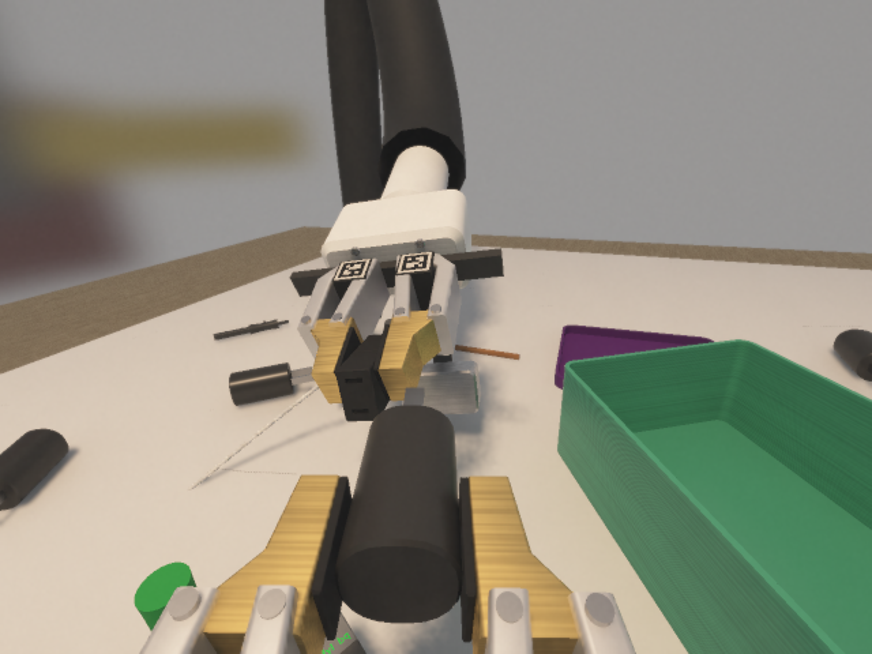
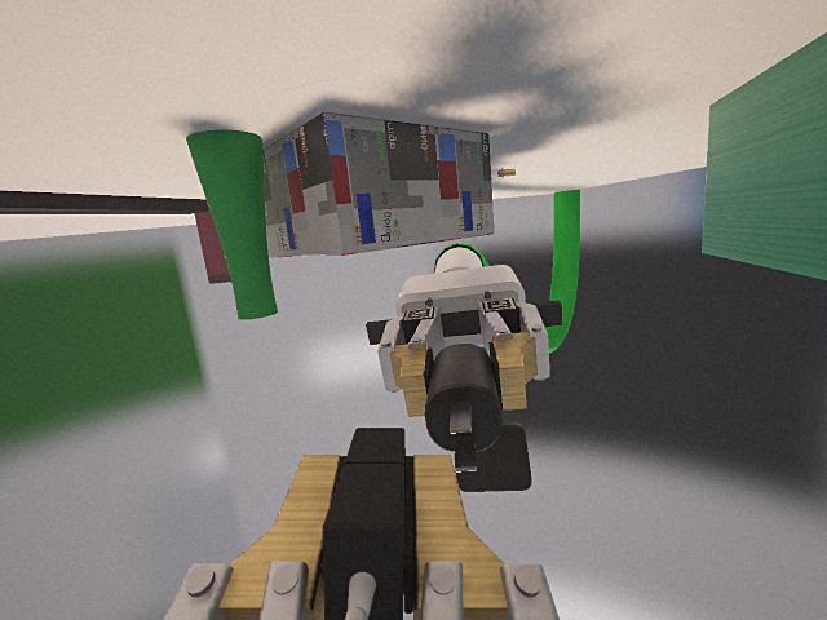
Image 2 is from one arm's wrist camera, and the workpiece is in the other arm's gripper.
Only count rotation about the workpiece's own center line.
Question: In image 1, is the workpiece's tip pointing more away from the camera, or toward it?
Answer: away
